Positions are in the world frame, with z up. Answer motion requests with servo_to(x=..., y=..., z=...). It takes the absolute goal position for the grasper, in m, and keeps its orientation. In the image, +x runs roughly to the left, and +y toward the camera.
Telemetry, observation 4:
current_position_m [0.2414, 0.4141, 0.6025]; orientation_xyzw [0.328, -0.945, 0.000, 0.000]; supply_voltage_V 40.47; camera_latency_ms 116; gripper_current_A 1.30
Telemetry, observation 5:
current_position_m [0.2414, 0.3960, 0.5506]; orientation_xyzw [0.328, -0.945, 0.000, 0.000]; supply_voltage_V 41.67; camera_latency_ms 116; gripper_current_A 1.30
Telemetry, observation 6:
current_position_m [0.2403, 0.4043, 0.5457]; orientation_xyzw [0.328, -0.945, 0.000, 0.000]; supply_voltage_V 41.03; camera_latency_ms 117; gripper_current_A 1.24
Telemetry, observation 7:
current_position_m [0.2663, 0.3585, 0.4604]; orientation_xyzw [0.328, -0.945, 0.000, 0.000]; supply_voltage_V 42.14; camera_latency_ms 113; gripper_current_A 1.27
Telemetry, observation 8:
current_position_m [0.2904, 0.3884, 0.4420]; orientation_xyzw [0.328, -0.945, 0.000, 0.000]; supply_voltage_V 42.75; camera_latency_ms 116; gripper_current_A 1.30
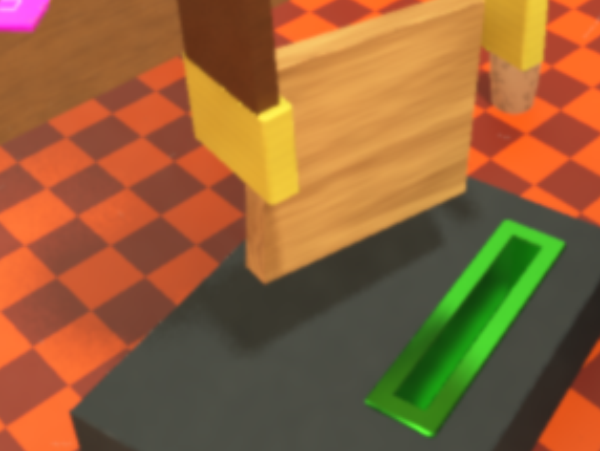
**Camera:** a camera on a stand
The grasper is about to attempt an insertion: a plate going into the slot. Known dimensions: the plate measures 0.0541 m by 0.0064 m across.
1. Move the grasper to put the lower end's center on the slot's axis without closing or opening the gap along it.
servo_to(x=0.2663, y=0.3911, z=0.4420)
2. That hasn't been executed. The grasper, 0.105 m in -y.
servo_to(x=0.2904, y=0.2834, z=0.4420)
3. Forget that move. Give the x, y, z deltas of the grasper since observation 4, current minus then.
[0.0490, -0.0257, -0.1605]
